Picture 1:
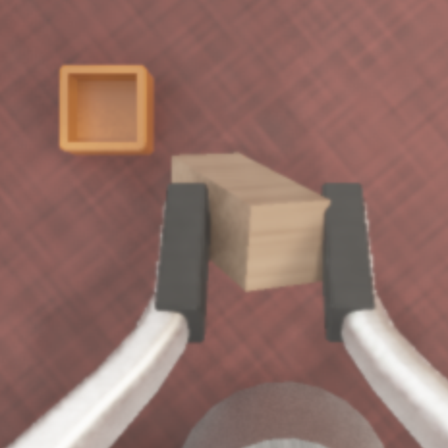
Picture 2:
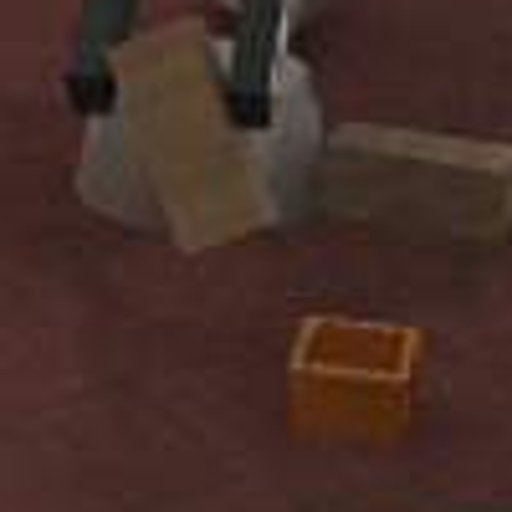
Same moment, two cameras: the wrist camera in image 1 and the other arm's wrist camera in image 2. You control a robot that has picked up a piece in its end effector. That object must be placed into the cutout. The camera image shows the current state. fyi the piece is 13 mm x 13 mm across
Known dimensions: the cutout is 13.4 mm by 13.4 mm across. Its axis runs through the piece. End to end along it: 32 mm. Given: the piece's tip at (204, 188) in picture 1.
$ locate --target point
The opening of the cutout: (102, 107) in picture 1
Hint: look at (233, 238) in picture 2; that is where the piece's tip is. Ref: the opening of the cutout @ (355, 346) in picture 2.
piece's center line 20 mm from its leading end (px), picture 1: (251, 220)
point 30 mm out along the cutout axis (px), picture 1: (59, 77)
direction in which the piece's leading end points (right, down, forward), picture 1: [-0.46, -0.27, 0.85]
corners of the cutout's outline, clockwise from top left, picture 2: (314, 321), (406, 331), (399, 373), (302, 362)
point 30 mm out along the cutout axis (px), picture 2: (370, 147)
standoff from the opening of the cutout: 8 mm
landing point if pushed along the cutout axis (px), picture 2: (231, 284)
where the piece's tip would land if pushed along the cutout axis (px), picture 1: (207, 190)
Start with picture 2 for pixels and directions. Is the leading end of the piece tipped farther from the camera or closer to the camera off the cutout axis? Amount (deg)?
22 degrees closer
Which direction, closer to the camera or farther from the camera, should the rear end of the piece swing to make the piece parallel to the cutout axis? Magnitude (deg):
22 degrees closer
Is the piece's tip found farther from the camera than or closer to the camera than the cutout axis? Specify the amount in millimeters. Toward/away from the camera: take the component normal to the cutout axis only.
18 mm farther
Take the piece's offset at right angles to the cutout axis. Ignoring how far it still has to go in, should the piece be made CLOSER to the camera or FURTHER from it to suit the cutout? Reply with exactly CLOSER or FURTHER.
CLOSER
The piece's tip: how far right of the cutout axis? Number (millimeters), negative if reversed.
-19
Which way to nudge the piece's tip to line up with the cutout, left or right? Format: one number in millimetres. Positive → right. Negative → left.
19
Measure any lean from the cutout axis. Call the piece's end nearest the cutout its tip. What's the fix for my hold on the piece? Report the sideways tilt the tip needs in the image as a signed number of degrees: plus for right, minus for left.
-24°
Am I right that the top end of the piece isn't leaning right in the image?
Yes
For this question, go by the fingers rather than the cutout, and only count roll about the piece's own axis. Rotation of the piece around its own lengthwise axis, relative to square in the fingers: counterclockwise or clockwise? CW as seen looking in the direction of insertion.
clockwise
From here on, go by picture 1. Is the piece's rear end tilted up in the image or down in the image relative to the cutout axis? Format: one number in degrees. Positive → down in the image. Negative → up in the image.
17
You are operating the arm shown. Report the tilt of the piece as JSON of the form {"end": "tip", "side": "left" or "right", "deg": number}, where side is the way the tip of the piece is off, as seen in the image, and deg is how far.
{"end": "tip", "side": "left", "deg": 27}
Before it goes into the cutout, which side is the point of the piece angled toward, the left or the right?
It's angled toward the left.
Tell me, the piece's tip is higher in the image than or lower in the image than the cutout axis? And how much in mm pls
16 mm lower
